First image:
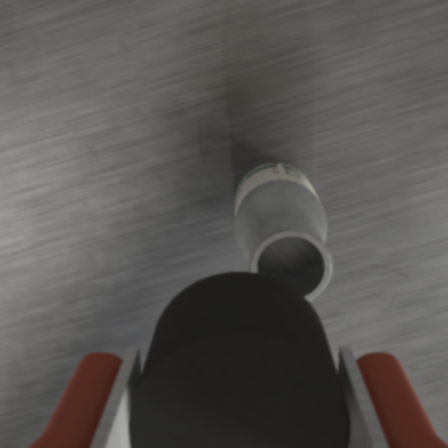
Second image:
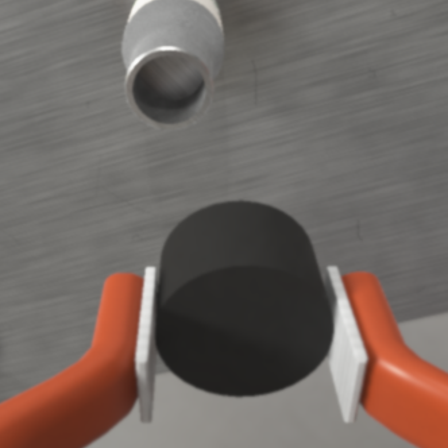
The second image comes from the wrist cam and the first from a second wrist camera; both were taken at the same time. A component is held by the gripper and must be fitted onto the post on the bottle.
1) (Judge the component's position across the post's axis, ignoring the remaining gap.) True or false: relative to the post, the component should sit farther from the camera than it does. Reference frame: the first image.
True

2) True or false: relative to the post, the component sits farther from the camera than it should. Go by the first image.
False

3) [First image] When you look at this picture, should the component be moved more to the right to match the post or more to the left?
right

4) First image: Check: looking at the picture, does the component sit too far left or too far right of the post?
Too far left

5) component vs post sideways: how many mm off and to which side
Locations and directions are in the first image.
14.3 mm, left
